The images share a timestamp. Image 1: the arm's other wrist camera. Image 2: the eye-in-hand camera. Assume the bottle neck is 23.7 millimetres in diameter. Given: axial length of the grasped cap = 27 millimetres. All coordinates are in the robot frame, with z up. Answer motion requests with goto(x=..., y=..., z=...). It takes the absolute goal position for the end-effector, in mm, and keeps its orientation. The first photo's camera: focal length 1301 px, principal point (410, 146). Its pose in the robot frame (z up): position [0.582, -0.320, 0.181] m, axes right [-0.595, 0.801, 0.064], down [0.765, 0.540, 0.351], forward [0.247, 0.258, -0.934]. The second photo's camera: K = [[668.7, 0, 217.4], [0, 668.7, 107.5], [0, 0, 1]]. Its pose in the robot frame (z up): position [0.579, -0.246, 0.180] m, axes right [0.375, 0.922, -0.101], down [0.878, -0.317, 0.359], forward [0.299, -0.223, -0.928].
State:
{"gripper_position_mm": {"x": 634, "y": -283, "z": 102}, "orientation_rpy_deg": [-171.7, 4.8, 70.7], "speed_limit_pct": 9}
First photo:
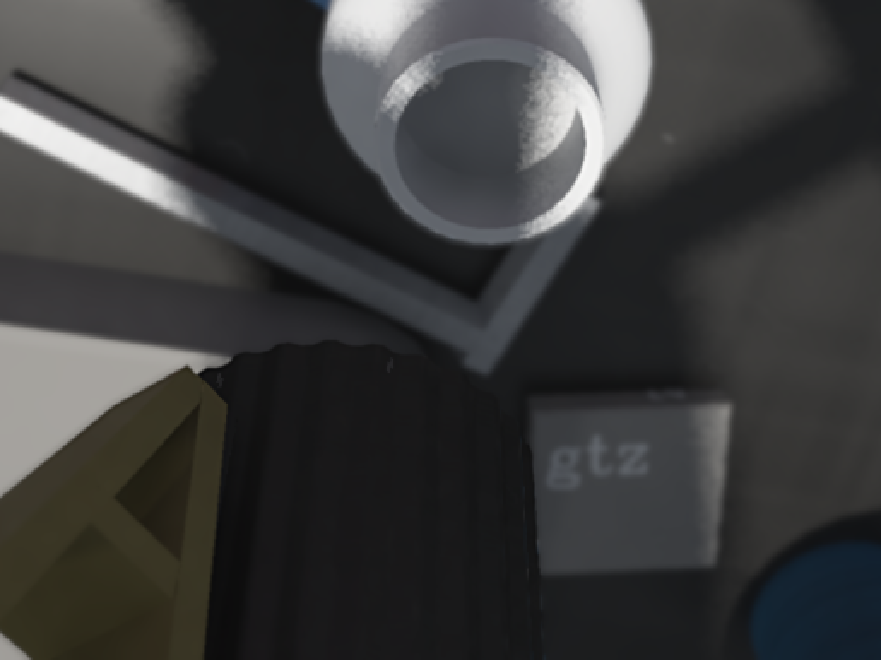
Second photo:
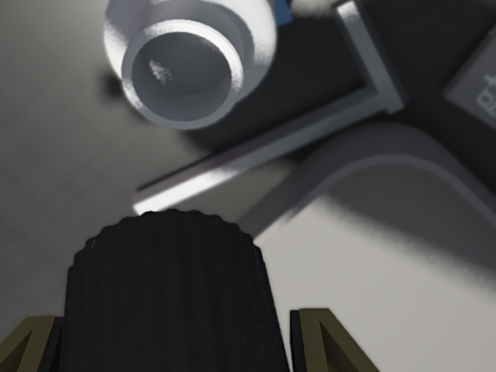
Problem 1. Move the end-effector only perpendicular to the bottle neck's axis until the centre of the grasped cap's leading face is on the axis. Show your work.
Now at {"x": 634, "y": -283, "z": 102}
Move by {"x": -14, "y": 5, "z": 2}
x: 634 - 14 = 620
y: -283 + 5 = -278
z: 102 + 2 = 104
Final answer: goto(x=620, y=-278, z=104)
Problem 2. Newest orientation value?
[-171.7, 4.8, 70.7]
